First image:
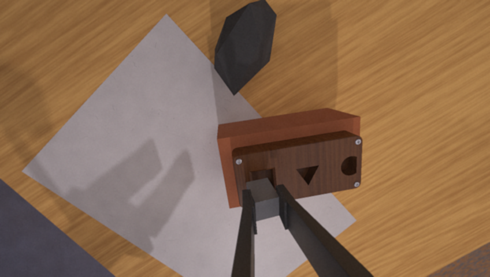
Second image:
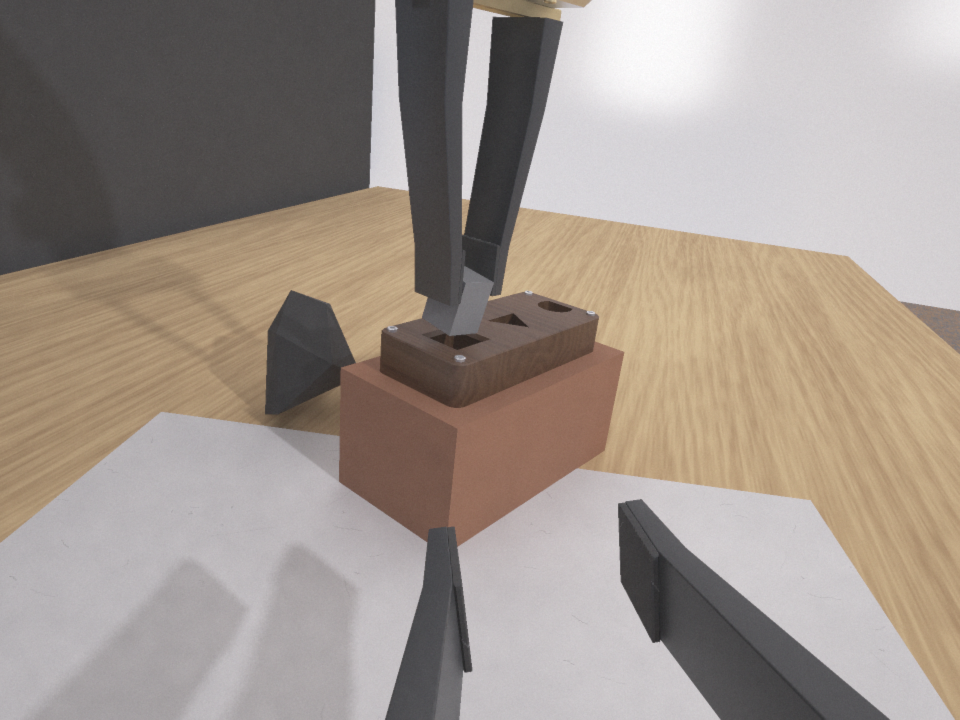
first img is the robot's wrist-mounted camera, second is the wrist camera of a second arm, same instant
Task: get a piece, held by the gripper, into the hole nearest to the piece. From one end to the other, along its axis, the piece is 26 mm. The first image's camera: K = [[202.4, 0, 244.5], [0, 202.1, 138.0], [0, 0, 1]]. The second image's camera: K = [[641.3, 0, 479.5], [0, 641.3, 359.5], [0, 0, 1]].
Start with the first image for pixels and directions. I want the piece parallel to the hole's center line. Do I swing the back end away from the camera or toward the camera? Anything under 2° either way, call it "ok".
toward
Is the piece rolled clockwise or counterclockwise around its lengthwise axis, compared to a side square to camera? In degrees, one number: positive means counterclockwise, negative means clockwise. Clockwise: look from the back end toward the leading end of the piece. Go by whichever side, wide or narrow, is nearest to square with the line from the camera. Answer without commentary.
-18
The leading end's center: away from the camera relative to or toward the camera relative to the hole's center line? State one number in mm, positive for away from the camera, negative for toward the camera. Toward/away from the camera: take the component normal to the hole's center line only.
0
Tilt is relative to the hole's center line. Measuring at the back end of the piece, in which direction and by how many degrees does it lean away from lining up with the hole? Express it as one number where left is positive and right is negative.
-5°
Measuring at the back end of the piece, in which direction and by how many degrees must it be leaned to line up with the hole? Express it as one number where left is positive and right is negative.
+5°
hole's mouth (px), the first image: (263, 181)
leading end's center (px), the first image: (257, 188)
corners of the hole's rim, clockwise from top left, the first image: (251, 173), (273, 169), (275, 188), (254, 192)
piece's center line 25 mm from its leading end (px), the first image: (267, 208)
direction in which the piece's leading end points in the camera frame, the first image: [-0.25, -0.40, 0.88]
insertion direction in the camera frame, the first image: [-0.11, -0.28, 0.95]
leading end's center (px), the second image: (449, 325)
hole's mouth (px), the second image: (455, 336)
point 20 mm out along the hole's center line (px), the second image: (459, 297)
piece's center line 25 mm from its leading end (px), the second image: (465, 276)
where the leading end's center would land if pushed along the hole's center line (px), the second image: (448, 341)
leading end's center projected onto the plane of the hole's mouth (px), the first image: (255, 184)
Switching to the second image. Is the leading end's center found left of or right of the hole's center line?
left
